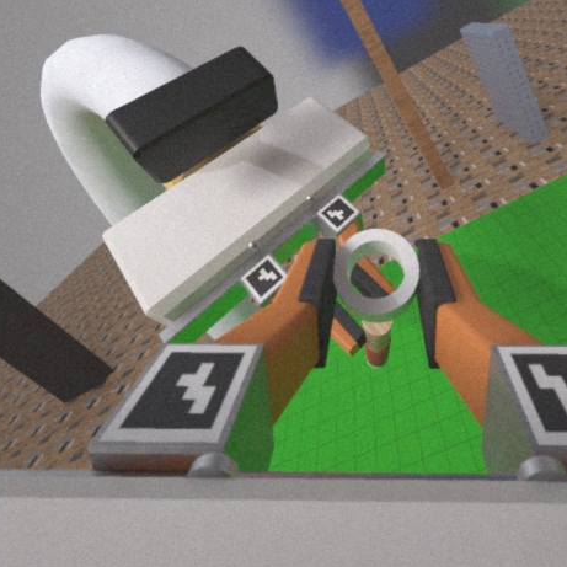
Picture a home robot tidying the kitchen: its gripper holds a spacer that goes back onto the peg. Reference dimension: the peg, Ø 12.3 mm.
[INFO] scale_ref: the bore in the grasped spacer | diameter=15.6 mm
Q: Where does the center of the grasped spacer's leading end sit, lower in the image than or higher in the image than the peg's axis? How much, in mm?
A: lower, 0.6 mm
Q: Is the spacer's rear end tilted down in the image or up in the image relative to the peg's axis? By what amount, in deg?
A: up, 2.9 degrees
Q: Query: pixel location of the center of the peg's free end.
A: (377, 318)
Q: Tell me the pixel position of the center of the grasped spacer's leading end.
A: (377, 279)
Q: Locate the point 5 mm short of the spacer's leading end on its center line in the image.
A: (376, 272)
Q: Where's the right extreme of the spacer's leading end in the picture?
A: (417, 278)
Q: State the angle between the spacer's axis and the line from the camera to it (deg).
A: 20.3 degrees
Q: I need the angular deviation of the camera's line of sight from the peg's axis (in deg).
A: 11.8 degrees
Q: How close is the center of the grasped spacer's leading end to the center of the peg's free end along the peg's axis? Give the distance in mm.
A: Unclear from nearly end-on: probably 42 to 59 mm. A side view would settle it.
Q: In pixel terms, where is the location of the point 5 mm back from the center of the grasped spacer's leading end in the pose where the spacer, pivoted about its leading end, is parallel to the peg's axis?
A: (377, 273)
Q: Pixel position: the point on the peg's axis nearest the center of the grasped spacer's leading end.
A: (377, 277)
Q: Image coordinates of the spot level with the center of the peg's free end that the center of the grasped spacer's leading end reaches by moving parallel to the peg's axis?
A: (377, 320)
